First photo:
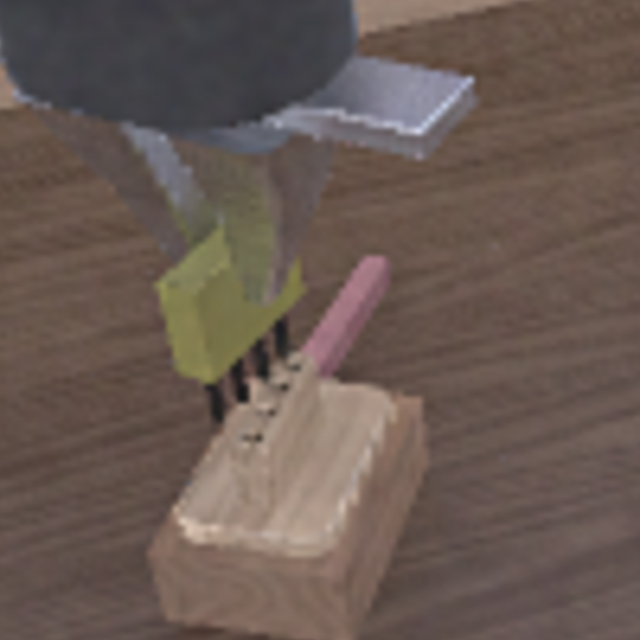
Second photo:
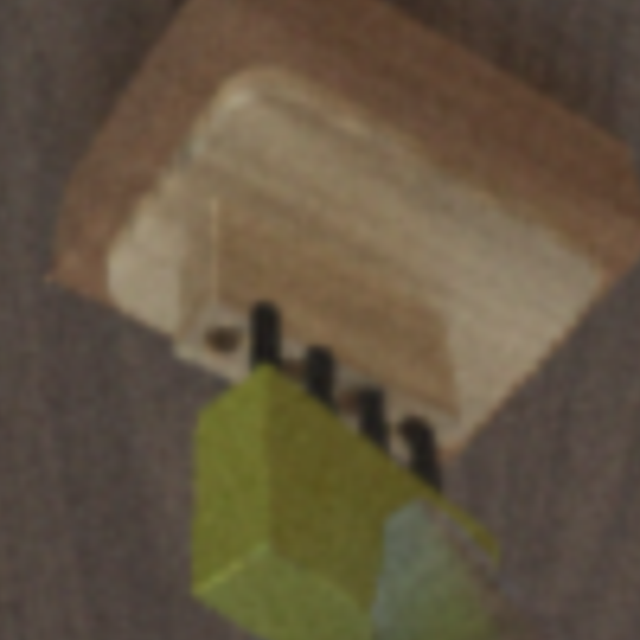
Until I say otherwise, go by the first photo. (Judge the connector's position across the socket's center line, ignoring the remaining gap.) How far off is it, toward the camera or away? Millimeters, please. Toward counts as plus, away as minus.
-2.1 mm
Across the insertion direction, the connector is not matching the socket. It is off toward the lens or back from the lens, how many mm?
Back from the lens, 2.1 mm.
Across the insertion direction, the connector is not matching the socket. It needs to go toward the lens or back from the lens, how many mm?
Toward the lens, 2.1 mm.
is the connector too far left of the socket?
yes
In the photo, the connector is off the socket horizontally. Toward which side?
The left side
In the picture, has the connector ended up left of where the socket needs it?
Yes
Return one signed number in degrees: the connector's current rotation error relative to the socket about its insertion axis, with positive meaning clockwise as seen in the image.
14
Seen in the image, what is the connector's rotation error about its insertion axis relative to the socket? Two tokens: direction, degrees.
clockwise 14
